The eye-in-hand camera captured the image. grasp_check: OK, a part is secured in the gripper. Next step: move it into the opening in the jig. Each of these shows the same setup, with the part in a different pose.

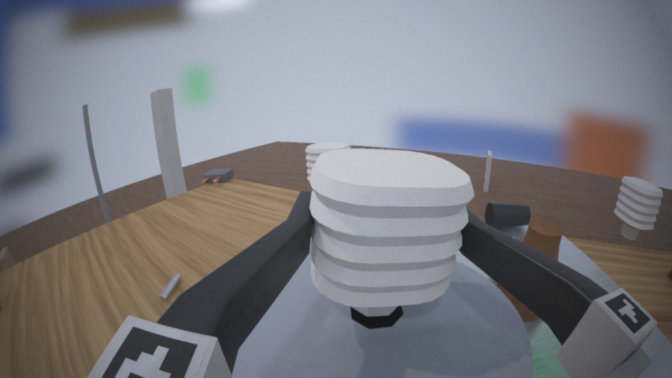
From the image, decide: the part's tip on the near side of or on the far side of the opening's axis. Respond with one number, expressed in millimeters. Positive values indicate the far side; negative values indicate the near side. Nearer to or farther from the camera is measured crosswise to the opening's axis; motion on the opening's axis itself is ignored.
1.2

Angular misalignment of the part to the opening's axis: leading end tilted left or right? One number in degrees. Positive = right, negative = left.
-4

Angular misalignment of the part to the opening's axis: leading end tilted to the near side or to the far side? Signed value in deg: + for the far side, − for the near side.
1
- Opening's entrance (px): (376, 309)

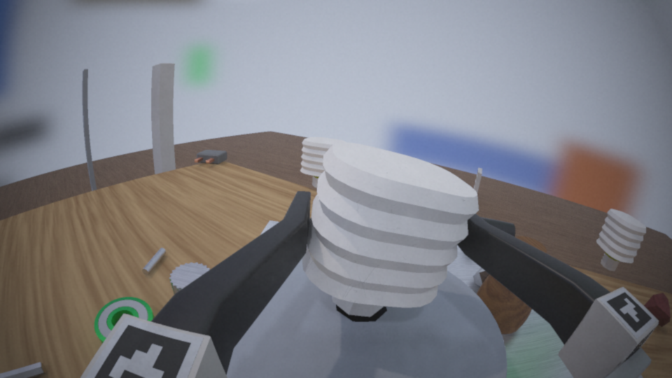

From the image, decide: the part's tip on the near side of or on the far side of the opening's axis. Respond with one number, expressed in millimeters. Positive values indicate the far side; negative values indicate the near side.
-3.7

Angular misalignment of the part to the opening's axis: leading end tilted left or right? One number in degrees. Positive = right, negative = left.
-8
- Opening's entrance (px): (361, 303)

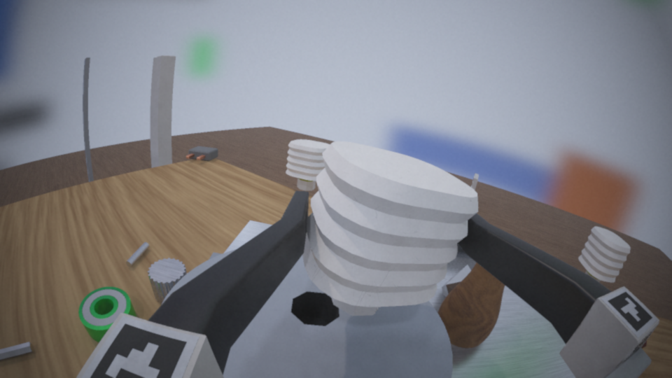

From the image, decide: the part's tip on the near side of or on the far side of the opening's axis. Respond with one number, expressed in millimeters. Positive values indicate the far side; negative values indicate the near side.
-5.5

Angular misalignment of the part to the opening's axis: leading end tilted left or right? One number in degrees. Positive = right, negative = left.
-7
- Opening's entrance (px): (315, 307)

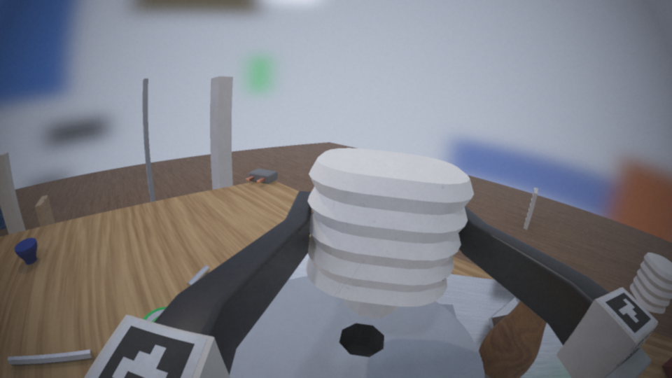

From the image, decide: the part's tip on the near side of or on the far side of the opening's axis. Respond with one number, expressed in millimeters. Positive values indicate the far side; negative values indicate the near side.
-6.0

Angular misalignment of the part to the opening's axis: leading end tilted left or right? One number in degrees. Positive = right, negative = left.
0

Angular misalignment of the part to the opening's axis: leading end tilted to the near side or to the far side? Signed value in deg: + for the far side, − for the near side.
0
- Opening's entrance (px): (362, 339)

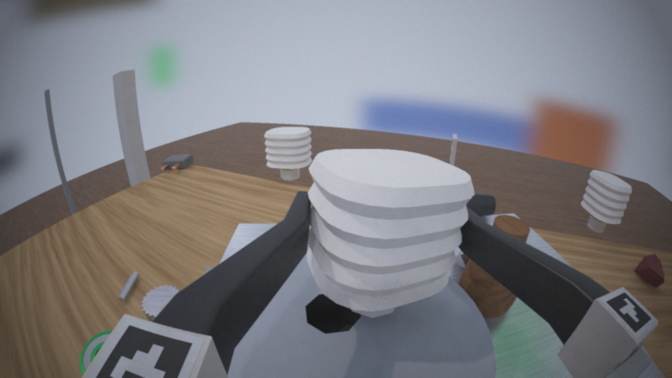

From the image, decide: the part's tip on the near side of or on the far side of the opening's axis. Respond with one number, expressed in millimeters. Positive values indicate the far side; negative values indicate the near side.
5.5

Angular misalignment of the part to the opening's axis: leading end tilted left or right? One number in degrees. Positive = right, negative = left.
-3

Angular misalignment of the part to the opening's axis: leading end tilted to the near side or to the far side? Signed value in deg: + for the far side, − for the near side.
-4
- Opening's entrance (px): (332, 311)

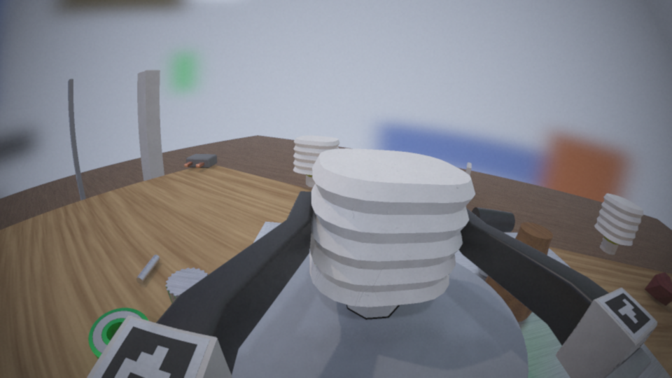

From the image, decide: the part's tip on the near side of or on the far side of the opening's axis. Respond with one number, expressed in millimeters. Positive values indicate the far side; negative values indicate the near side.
0.0

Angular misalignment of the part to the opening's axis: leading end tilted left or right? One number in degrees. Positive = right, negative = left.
0

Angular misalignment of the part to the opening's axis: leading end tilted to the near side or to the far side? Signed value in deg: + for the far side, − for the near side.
0
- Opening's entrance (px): (371, 300)

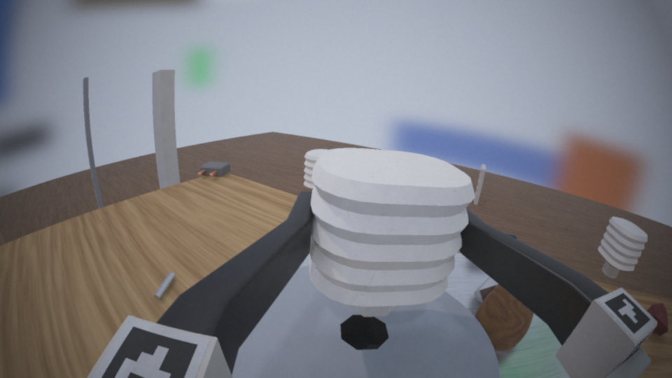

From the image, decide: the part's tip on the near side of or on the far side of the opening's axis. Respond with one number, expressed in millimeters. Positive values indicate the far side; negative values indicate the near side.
0.0

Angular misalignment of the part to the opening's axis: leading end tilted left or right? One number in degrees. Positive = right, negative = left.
0

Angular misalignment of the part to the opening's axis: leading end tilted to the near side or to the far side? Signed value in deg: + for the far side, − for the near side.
0
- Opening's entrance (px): (364, 331)

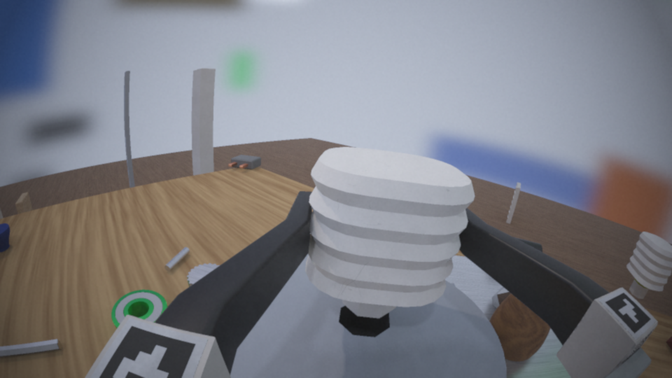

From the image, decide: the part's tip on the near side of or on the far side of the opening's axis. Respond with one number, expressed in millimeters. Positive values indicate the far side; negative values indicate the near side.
0.0

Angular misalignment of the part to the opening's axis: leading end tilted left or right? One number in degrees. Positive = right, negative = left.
0

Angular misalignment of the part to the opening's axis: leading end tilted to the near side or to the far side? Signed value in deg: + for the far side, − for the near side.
0
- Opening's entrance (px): (364, 317)
